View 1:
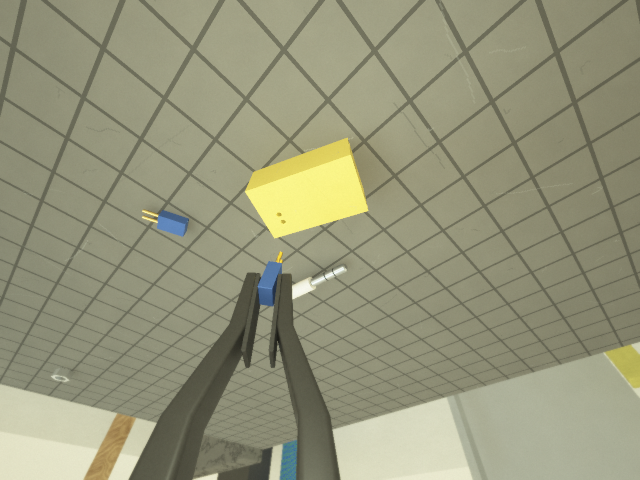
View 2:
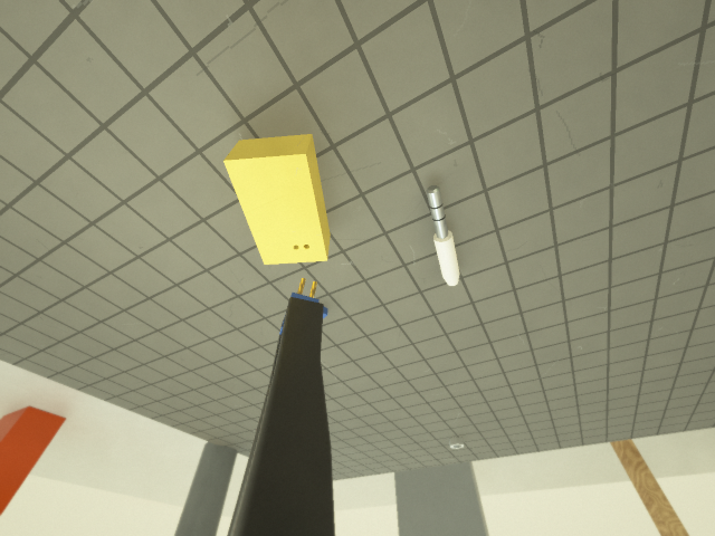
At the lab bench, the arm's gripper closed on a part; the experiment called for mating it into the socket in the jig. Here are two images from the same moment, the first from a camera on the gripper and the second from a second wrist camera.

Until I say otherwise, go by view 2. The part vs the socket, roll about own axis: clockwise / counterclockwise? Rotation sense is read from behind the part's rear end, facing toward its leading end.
clockwise

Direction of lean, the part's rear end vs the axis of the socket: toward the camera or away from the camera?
away

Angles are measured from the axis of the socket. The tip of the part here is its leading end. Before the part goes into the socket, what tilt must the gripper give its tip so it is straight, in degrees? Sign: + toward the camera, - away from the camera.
-7°

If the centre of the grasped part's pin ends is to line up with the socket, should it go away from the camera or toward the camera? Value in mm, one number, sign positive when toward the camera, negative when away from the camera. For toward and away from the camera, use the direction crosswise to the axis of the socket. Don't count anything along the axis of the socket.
-2

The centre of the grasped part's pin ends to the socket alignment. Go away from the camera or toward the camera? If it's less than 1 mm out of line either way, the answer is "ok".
away
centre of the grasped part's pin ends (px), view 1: [281, 257]
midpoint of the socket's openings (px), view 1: [281, 218]
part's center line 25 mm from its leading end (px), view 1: [265, 295]
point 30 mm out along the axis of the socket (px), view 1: [273, 257]
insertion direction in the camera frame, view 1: [0.01, -0.65, 0.76]
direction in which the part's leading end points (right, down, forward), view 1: [0.14, -0.59, 0.80]
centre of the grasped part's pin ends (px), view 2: [309, 281]
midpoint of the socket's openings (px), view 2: [301, 247]
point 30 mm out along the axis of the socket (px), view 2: [291, 293]
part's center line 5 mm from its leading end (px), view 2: [306, 290]
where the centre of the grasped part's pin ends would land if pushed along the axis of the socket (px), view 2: [315, 246]
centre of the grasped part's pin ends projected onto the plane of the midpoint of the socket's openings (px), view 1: [286, 227]

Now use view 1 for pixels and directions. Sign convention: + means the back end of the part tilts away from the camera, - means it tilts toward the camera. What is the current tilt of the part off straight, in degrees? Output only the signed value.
-2

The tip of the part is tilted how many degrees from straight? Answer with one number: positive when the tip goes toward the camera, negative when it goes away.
-2°
